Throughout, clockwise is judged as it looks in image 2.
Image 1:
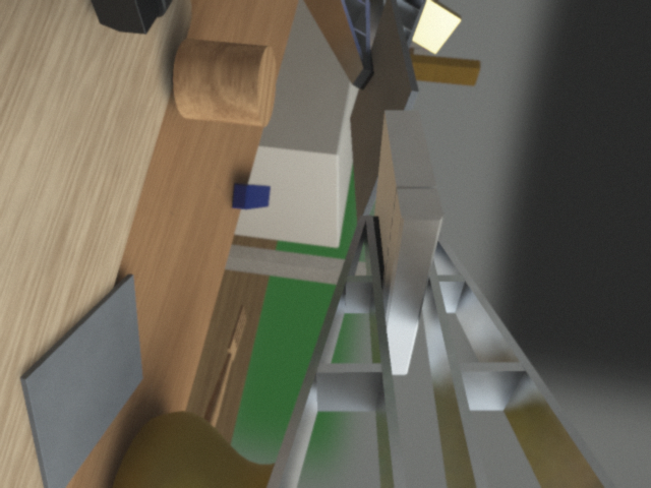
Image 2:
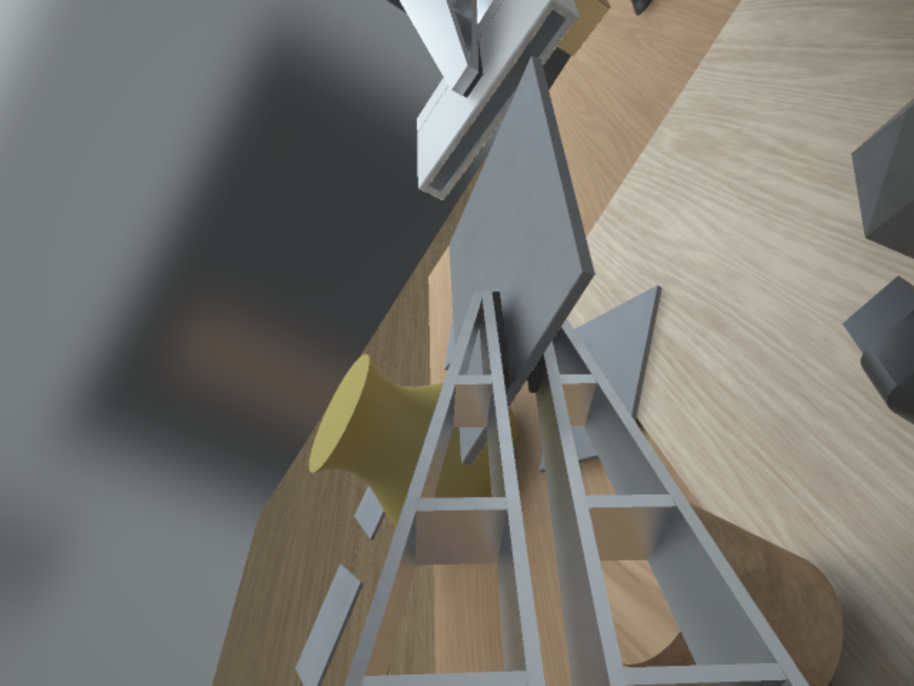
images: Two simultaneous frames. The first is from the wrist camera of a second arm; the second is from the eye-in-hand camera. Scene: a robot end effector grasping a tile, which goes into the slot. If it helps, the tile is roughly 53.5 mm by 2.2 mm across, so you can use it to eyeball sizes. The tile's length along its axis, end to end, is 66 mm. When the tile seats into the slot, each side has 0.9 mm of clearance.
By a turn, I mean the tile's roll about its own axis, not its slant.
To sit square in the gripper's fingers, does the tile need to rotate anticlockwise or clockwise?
anticlockwise
